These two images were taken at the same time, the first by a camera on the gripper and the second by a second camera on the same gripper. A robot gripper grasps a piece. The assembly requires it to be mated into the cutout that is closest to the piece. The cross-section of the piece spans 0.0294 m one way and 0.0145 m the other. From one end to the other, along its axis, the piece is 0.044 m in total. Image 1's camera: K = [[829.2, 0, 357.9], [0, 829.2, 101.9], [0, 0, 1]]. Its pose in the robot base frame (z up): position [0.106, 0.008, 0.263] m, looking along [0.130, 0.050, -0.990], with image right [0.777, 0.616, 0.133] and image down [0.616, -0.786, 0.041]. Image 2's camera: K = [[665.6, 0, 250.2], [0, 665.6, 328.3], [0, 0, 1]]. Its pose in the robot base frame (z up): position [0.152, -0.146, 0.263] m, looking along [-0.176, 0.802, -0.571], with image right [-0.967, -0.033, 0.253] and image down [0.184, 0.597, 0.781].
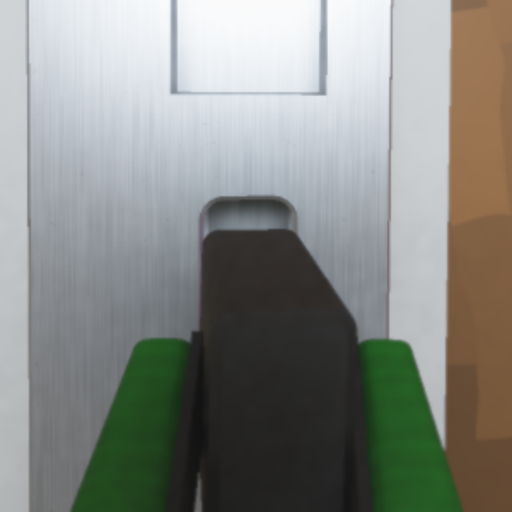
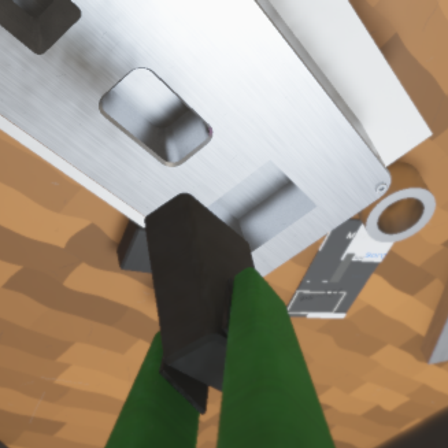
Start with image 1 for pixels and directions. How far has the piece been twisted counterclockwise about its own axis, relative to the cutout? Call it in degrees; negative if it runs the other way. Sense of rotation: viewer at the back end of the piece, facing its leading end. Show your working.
Across its leading end, its midline runs from (207, 327) to (289, 324)
Matched to the cutout, that would run from (207, 328) to (289, 323)
So it's rolled about 1° clockwise
Answer: -1
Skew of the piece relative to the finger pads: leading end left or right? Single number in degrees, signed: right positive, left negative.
-7
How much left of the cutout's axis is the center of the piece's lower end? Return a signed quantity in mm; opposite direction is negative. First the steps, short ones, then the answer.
Leading end at (249, 325), cutout at (248, 281)
Gap along the axis ≈ 42.9 mm
Pushed straight in, it lands at (248, 259)
Its miss has a component of 0.4 px right
Scale that way ≈ 5.04 px/mm
Offset = 0.4 / 5.04 = 0.1 mm
Answer: -0.1
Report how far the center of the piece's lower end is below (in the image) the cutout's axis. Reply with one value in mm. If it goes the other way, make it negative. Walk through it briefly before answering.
Leading end at (249, 325), cutout at (248, 281)
Gap along the axis ≈ 42.9 mm
Pushed straight in, it lands at (248, 259)
Its miss has a component of 21.7 px up in the image
Scale that way ≈ 4.95 px/mm
Offset = 21.7 / 4.95 = 4.4 mm
Answer: -4.4
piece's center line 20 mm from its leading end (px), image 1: (261, 374)
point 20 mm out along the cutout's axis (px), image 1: (248, 310)
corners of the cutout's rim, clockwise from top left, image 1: (203, 201), (293, 200), (291, 360), (203, 363)
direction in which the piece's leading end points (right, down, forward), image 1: [-0.21, -0.04, 0.98]
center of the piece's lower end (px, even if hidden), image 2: (198, 230)
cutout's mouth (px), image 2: (158, 120)
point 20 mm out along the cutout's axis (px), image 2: (171, 164)
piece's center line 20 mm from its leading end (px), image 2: (210, 290)
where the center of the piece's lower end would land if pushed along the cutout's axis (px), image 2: (168, 129)
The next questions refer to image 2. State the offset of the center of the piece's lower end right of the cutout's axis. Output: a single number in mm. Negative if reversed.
2.1
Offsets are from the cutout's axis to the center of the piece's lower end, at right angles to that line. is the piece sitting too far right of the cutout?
yes
